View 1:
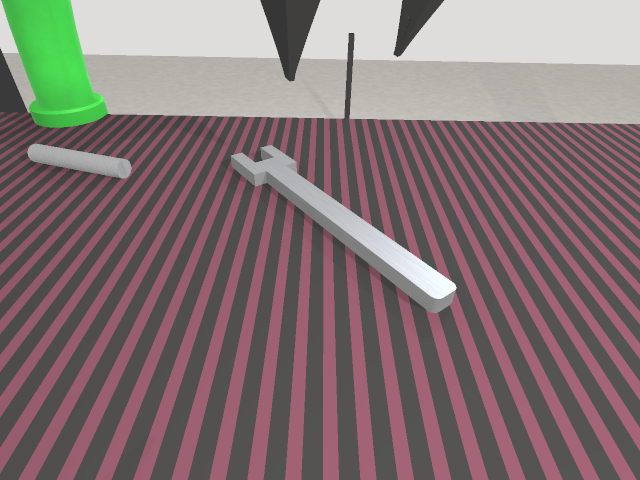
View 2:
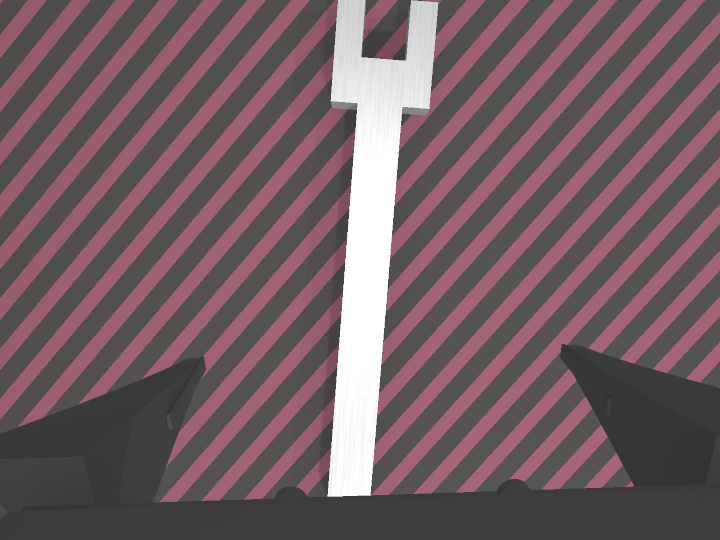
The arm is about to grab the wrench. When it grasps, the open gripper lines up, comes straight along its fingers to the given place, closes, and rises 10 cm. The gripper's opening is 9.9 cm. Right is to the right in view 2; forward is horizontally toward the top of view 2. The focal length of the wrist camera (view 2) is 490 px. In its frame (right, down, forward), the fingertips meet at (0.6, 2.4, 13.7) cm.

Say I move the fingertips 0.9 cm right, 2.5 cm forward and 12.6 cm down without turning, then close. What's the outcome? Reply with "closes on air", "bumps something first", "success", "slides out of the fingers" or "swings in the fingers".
success

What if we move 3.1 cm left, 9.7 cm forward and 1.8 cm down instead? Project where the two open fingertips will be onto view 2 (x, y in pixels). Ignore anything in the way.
(116, 33) and (443, 21)

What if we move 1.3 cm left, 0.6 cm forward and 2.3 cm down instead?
(188, 328) and (493, 317)

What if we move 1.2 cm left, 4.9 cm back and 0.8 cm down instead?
(179, 516) and (506, 505)

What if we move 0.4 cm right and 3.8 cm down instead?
(249, 336) and (528, 326)

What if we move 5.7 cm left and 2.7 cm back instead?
(5, 455) and (355, 443)

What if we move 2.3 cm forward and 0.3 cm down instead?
(205, 279) and (556, 267)

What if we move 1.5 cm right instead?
(258, 363) and (613, 350)
